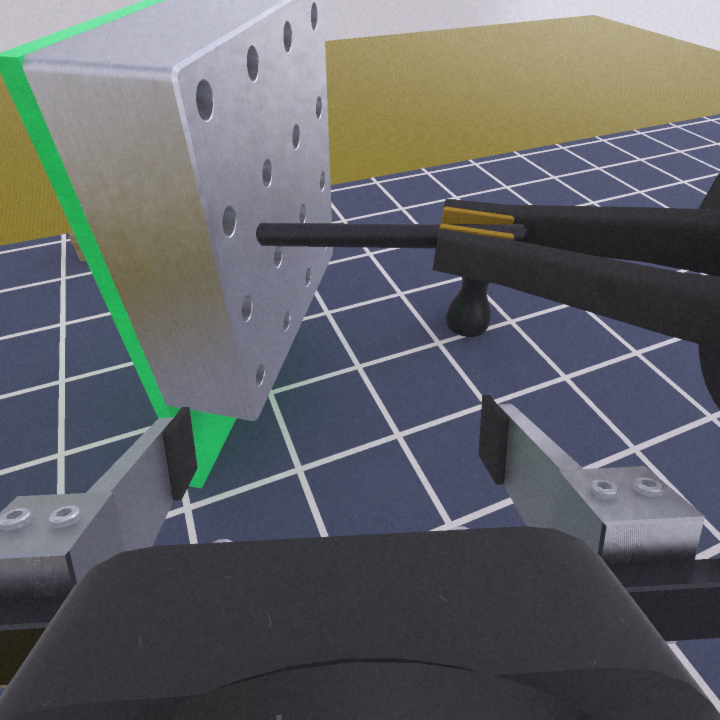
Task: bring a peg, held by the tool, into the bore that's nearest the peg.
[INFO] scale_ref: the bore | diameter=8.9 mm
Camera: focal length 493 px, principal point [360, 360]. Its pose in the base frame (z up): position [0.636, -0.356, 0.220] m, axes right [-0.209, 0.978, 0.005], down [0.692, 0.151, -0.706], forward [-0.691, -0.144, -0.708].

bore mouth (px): [229, 221]
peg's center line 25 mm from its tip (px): [341, 235]
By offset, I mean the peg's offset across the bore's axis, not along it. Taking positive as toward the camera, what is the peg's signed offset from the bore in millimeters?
-1.7 mm
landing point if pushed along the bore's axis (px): [231, 231]
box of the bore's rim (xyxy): [223, 205, 236, 236]
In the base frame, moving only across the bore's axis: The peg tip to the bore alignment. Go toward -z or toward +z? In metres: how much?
+z, 0.0032 m
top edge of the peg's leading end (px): [258, 226]
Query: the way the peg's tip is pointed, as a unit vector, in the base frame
[0.07, -0.99, -0.08]
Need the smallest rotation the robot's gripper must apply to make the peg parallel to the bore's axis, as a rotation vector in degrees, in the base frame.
[-4, 0, -4]
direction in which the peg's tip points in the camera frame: [-0.99, -0.05, 0.15]
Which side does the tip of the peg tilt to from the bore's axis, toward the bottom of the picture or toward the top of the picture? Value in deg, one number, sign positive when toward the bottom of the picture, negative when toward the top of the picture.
6
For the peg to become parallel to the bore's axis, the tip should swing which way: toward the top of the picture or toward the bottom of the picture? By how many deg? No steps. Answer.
up, 6°
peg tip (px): [258, 234]
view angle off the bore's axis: 65°
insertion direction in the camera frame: [-0.98, -0.15, 0.14]
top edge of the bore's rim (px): [230, 205]
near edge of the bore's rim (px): [223, 220]
